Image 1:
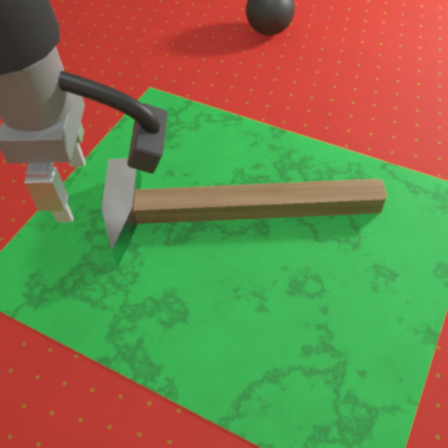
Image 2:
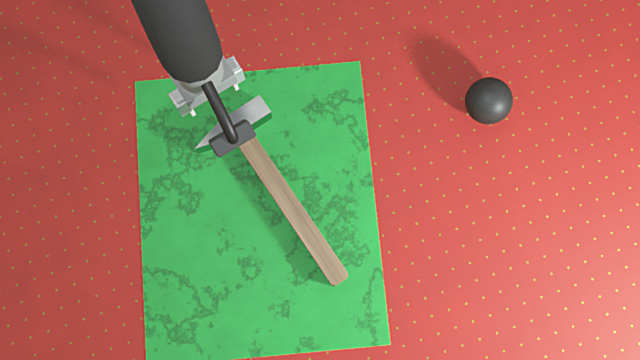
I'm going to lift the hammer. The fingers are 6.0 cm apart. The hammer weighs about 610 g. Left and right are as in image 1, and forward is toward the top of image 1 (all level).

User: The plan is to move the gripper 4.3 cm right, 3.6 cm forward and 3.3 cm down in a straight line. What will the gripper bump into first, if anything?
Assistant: The hammer
